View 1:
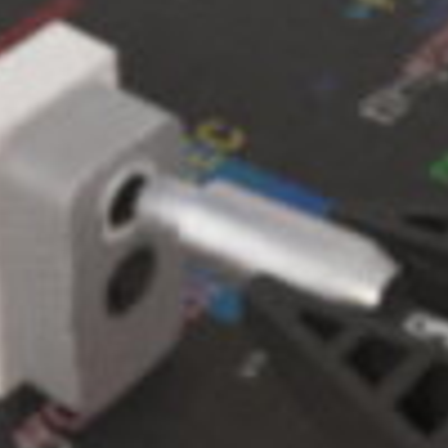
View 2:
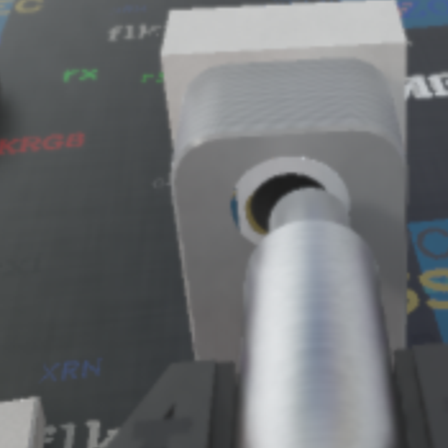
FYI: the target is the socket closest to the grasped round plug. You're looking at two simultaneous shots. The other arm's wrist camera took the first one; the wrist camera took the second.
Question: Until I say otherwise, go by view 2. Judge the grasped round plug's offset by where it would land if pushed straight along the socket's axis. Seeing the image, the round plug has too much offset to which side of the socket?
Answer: The right
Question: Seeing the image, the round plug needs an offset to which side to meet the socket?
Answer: The left
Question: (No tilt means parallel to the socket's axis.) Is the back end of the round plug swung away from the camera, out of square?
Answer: No
